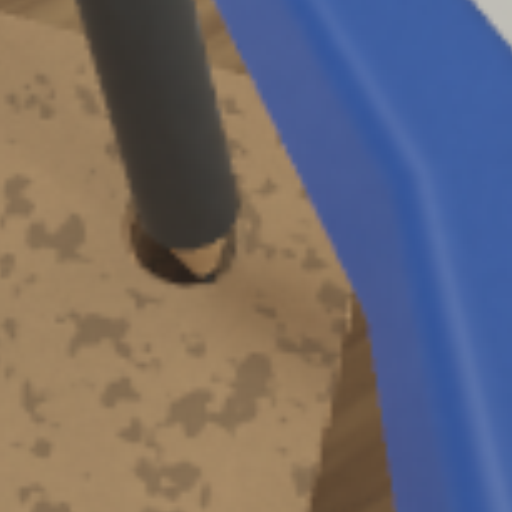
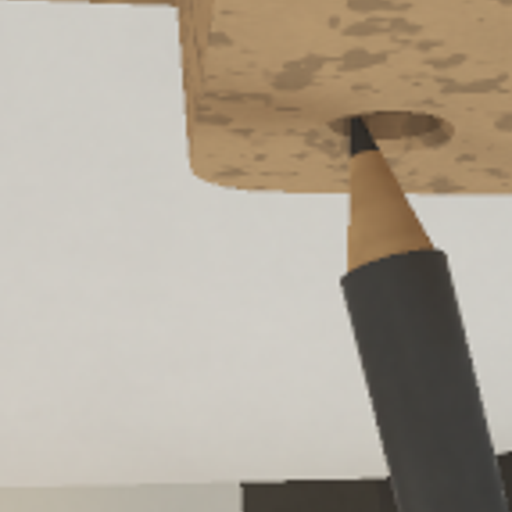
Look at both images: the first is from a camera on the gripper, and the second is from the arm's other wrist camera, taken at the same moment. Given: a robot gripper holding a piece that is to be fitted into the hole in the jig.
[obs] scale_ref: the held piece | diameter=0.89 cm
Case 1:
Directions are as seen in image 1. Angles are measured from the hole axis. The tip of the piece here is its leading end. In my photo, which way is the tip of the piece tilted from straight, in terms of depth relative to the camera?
Away from the camera
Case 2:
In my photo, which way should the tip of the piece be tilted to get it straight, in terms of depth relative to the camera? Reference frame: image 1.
Toward the camera
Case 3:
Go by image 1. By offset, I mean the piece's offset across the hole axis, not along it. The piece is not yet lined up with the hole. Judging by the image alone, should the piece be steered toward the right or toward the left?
Toward the left
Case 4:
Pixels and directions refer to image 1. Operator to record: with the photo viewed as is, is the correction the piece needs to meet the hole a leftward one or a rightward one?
Leftward
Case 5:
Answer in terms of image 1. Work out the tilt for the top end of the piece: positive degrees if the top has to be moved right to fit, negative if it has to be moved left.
+11°
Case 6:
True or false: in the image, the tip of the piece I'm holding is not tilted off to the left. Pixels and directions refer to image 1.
True
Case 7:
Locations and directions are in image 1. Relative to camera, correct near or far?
Far
